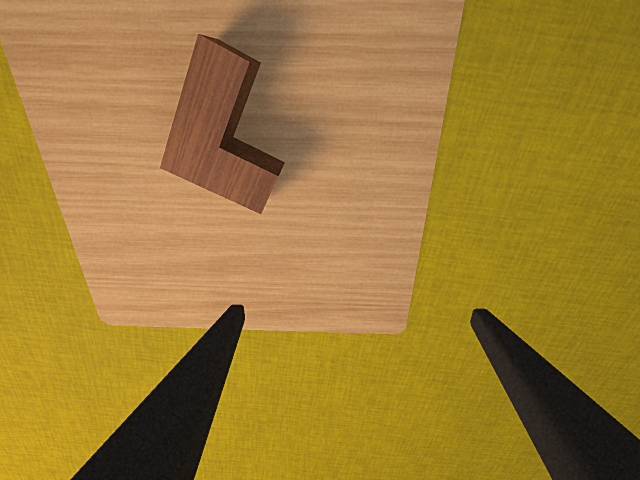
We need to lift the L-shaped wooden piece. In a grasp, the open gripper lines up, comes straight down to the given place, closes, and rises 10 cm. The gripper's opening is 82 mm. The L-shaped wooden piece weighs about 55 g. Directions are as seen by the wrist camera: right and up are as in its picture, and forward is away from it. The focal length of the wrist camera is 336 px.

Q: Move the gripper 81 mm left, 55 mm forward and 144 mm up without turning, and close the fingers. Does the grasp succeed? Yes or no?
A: No
